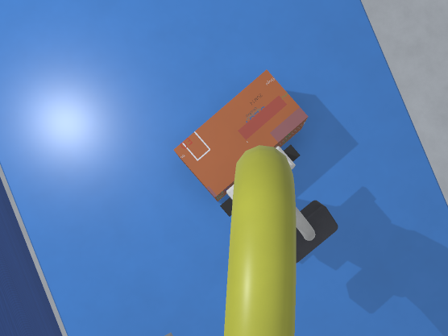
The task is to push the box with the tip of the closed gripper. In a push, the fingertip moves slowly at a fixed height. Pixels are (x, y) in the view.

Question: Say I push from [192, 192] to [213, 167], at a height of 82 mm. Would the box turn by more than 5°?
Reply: No
